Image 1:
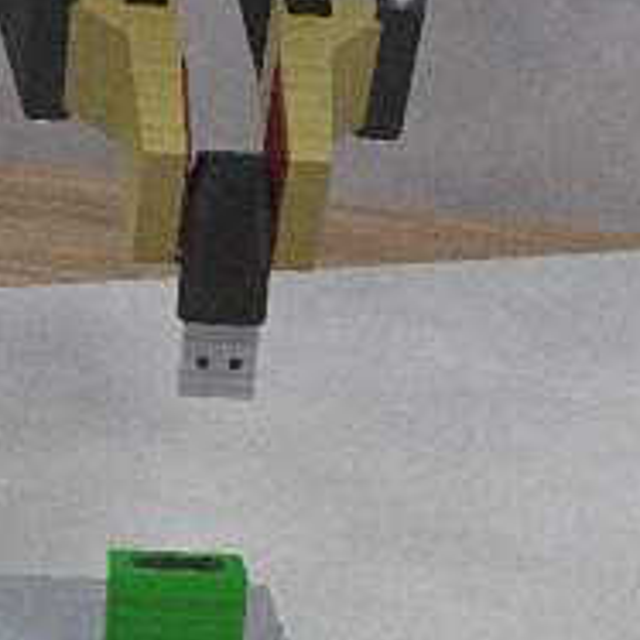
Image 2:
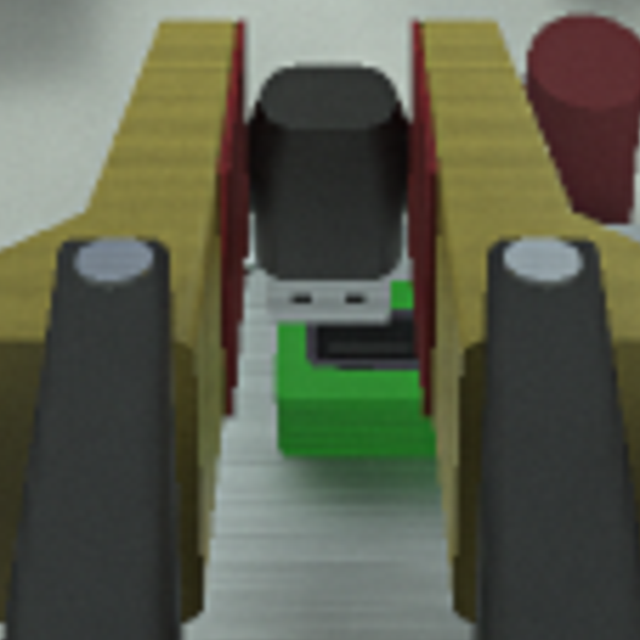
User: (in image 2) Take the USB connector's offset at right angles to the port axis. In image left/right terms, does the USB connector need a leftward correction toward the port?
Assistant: No
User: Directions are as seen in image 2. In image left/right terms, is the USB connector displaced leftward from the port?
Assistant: Yes
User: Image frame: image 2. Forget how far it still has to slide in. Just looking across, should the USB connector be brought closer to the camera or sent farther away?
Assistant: farther away
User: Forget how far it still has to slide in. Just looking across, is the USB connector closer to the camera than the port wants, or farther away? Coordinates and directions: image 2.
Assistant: closer
